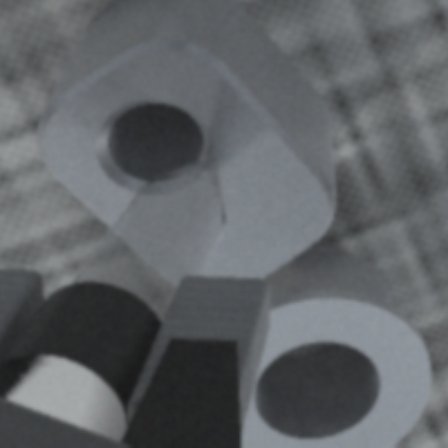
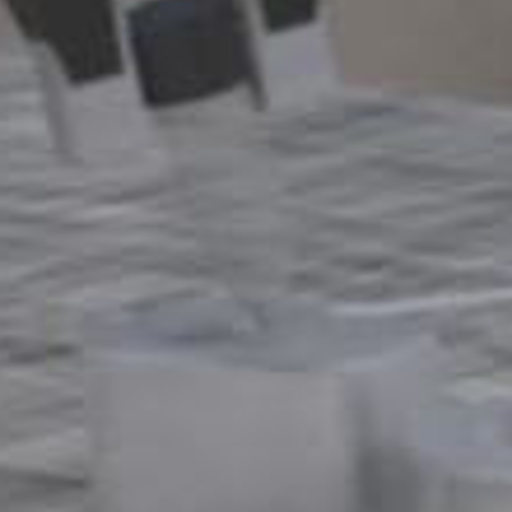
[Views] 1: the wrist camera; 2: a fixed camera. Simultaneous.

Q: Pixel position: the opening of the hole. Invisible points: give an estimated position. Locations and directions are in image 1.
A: (154, 147)
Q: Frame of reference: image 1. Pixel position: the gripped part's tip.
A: (209, 167)
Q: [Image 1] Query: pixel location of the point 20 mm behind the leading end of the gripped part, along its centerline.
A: (152, 257)
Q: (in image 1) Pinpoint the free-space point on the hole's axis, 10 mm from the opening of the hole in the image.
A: (144, 189)
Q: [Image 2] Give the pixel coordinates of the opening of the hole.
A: (208, 331)
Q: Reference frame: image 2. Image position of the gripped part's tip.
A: (273, 324)
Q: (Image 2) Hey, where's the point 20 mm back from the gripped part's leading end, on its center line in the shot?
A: (228, 183)
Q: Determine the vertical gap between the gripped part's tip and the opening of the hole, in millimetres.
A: 1
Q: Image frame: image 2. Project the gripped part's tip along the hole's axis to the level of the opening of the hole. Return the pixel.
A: (273, 328)
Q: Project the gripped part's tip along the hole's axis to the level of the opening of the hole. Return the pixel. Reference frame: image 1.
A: (210, 165)
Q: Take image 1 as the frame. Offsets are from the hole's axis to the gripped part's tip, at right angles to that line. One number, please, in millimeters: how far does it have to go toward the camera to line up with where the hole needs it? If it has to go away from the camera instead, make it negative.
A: +2 mm
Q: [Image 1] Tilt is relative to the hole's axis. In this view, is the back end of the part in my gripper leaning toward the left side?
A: Yes
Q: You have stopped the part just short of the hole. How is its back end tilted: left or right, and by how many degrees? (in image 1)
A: Left, 15°
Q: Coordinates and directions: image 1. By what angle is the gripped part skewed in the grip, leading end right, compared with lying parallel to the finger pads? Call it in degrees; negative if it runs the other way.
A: +6
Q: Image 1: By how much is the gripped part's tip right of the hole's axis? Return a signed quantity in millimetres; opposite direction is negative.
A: +8
